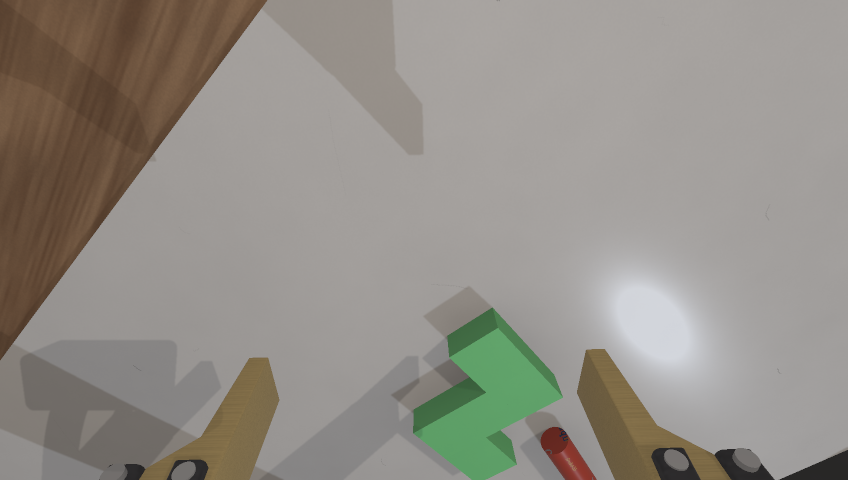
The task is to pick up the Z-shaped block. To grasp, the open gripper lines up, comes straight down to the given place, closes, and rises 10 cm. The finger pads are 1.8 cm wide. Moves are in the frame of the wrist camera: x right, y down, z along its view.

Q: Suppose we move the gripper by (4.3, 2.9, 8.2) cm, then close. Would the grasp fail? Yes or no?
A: No

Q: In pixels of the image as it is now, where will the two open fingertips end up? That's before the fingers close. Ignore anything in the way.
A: (417, 380) and (602, 375)

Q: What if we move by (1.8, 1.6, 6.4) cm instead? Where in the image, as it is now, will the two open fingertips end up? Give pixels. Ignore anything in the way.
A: (363, 366) and (565, 361)

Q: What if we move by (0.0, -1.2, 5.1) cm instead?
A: (317, 310) and (535, 305)
